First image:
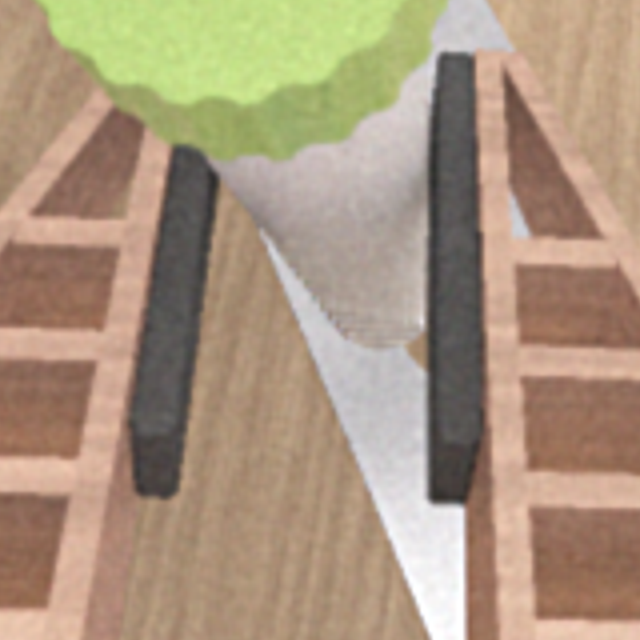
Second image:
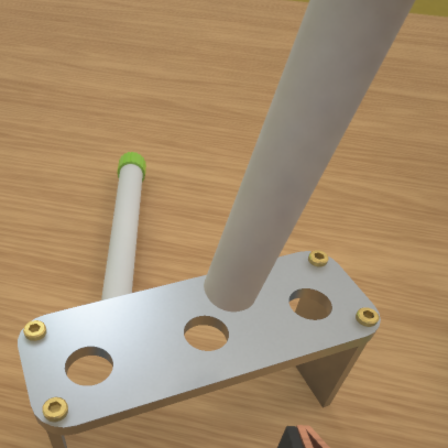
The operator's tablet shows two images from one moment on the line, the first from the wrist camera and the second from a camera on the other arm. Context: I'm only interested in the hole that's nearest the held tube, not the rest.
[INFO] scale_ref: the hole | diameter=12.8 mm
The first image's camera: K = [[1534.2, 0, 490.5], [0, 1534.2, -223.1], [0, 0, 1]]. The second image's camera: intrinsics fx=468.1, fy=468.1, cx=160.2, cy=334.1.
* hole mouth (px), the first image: (455, 322)
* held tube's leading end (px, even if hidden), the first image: (383, 285)
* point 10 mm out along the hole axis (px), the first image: (459, 297)
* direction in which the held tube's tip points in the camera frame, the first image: [-0.01, 0.43, 0.90]
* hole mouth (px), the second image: (206, 332)
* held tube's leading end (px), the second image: (228, 292)
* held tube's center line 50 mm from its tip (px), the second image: (330, 67)
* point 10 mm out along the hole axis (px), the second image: (210, 309)
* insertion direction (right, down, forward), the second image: [-0.02, 0.62, 0.78]
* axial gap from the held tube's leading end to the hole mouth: 25.0 mm
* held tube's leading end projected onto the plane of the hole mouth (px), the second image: (216, 357)
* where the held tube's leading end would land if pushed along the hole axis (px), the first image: (383, 349)
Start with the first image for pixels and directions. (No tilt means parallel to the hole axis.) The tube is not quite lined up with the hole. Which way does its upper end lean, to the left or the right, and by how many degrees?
To the left, 2°
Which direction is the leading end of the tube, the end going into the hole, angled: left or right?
right
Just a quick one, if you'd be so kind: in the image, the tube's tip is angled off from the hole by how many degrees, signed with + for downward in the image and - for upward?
-9°
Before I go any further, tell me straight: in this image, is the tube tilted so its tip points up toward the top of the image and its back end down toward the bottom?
Yes
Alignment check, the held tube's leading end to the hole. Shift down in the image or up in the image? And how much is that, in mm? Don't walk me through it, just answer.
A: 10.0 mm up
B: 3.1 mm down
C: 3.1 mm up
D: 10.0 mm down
C
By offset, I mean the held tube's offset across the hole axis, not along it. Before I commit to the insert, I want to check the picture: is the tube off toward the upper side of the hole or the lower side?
It's off toward the lower side in the picture.
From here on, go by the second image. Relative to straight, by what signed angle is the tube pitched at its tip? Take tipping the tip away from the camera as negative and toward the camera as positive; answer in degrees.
-2°
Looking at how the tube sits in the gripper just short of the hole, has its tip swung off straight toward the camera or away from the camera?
Its tip has swung 2° away from the camera.
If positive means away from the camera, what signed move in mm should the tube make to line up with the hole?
+7.8 mm
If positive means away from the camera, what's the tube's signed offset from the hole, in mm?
-7.8 mm
